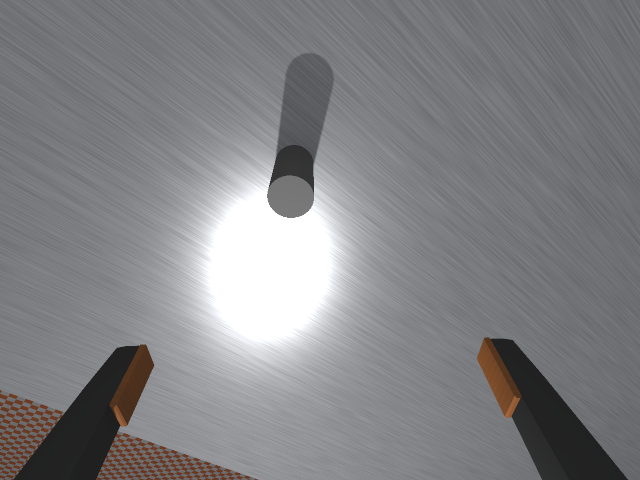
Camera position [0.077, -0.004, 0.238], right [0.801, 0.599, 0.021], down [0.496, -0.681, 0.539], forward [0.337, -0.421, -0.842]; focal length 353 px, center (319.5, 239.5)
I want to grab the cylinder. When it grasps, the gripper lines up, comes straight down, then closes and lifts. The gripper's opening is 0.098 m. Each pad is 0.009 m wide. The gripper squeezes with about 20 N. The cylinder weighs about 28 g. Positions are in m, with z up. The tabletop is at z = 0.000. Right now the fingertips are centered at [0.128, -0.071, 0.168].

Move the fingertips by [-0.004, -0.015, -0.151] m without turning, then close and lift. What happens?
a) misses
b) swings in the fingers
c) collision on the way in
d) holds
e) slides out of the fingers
d

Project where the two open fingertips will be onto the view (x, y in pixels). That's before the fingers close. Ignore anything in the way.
[222, 181] and [367, 179]

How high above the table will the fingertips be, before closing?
0.016 m

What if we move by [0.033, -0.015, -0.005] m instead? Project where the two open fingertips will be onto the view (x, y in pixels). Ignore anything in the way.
[229, 402] and [502, 396]
